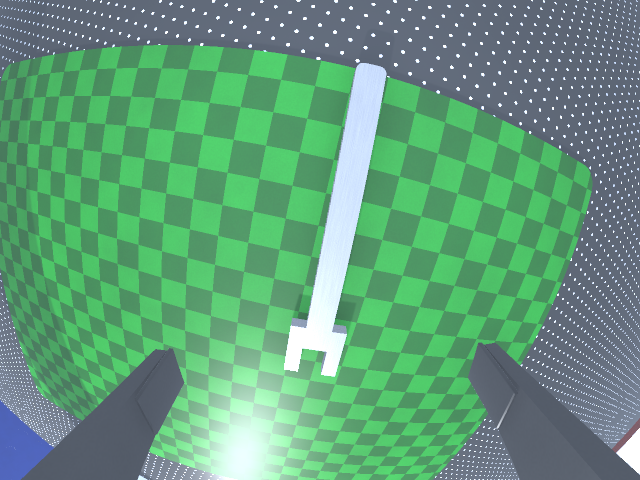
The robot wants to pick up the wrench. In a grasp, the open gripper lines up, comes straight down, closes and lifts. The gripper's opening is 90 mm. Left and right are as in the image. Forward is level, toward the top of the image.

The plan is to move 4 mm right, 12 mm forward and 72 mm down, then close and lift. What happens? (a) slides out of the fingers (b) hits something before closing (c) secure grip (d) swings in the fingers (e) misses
c

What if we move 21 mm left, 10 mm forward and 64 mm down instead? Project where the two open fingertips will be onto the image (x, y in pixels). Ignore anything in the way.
(190, 263) and (375, 260)

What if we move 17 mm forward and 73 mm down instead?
(233, 243) and (414, 239)

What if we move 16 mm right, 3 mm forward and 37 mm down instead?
(251, 304) and (469, 296)

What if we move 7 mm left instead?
(160, 362) and (452, 363)

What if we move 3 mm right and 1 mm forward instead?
(187, 365) and (480, 357)

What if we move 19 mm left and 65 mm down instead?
(197, 280) and (377, 278)

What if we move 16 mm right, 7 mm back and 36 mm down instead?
(253, 328) and (466, 318)

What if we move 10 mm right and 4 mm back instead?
(211, 379) and (494, 366)
